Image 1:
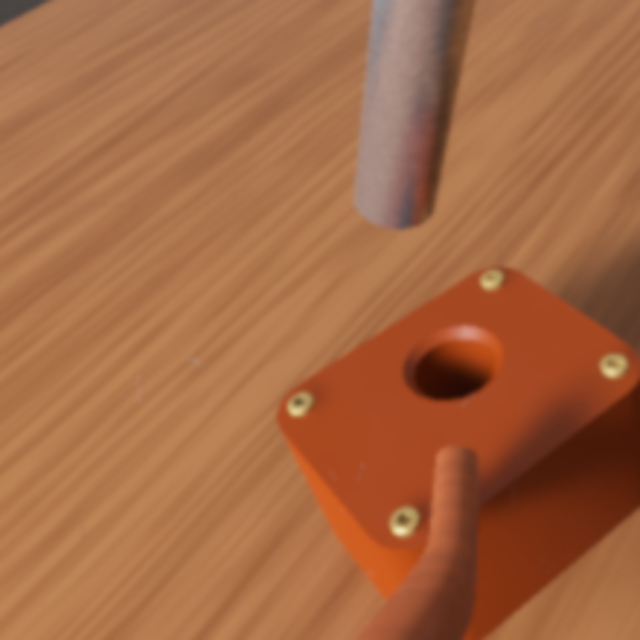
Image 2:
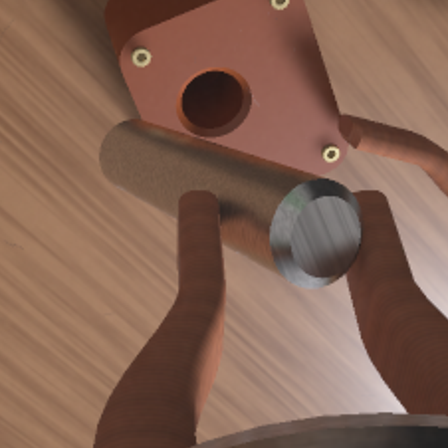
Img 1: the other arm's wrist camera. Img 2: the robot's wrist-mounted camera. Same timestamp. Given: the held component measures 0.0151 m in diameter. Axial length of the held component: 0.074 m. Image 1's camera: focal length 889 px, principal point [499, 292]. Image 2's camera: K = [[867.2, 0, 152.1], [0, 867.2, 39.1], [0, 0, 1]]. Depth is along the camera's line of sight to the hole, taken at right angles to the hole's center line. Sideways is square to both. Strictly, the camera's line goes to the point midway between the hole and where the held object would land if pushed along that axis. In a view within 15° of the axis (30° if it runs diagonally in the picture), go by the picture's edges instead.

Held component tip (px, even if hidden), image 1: [394, 207]
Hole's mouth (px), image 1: [453, 362]
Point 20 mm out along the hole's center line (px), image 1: [428, 278]
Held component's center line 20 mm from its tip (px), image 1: [406, 122]
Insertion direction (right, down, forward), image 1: [0.17, 0.74, 0.65]
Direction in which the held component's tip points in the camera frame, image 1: [-0.19, 0.64, 0.74]
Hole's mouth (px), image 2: [214, 102]
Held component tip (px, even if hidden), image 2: [129, 153]
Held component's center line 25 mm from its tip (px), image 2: [177, 173]
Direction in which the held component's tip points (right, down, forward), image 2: [-0.38, -0.03, 0.92]
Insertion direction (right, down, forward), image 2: [-0.16, -0.35, 0.92]
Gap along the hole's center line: 20 mm
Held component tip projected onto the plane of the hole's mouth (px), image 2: [117, 112]
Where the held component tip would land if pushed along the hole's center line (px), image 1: [419, 288]

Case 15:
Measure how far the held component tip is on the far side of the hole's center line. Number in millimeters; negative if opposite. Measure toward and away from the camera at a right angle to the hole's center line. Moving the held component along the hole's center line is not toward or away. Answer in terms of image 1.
23

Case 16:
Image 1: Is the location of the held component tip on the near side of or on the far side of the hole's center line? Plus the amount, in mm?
Far side, 23 mm

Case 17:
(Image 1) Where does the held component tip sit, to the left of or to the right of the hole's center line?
Left

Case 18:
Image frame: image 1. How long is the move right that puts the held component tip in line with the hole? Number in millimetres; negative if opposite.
2

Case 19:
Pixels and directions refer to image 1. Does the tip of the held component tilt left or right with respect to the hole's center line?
Left

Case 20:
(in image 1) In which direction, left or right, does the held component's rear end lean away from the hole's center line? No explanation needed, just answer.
Right

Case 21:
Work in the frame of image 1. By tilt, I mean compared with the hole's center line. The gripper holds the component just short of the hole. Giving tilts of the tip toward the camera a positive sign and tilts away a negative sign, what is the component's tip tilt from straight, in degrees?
-13°

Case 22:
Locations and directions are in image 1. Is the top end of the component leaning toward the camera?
Yes

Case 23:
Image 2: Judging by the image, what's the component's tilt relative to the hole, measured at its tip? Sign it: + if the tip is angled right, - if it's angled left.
-19°

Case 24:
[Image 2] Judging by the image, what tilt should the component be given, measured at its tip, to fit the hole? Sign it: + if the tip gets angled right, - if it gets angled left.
19°
